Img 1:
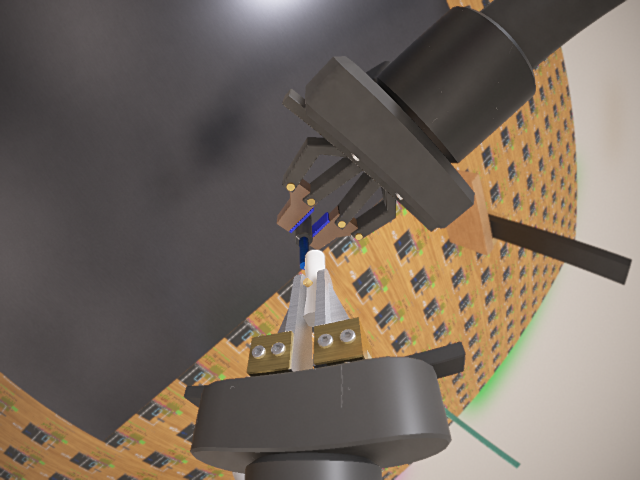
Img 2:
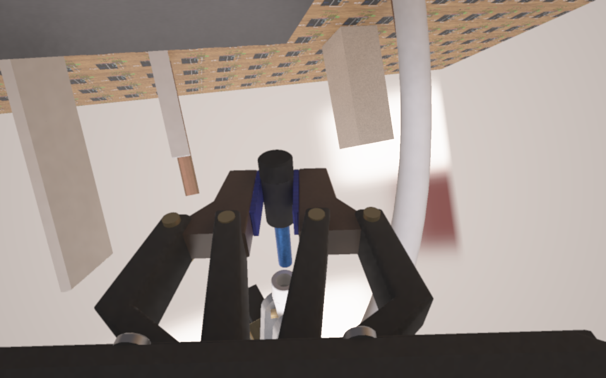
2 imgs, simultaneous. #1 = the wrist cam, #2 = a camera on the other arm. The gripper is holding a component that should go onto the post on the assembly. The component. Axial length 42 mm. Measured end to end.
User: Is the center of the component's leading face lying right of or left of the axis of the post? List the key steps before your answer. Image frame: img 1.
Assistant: Leading end at [314, 256], post at [305, 266]
Gap along the axis ≈ 0.5 mm
Pushed straight on, it lands at [314, 256]
Its miss has a component of 10.4 px right
Scale that way ≈ 1.86 px/mm
Offset = 10.4 / 1.86 = 5.6 mm
=> right

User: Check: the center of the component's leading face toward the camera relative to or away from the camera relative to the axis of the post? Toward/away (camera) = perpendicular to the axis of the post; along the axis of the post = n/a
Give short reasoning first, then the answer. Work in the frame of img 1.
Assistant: Img 1: leading end at [314, 256], post at [305, 266]
Img 2: leading end at [284, 279], post at [285, 262]
Let g be the gap along the axis, d the offset away from img 1's camera, and s the offset to the right in img 1
s ≈ 5.6 mm
In img 1 it looks -4.5 mm out along the axis: 0.66 g + 0.75 d - 0.02 s = -4.5
In img 2 it looks 6.6 mm out along the axis: 0.66 g - 0.48 d + 0.57 s = 6.6
Solving: g = 0.6 mm, d = -6.3 mm
=> toward

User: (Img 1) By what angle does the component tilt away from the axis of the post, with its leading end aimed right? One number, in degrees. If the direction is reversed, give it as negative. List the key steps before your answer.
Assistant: Leading end at [314, 256]
30 mm back along its center line: [314, 298]
If it were straight, that would be at [318, 298]
The difference has a component of 4.1 px left
At about 2.18 px/mm, that's 4.1 / 2.18 = 1.9 mm
Its tail end leans asin(1.9 / 30) = 4° that way, so its leading end points right
=> 4
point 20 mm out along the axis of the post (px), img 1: [306, 292]
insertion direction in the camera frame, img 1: [-0.08, -0.58, 0.81]
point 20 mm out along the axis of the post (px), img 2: [288, 292]
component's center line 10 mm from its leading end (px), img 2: [284, 294]
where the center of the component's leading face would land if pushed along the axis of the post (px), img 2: [284, 279]
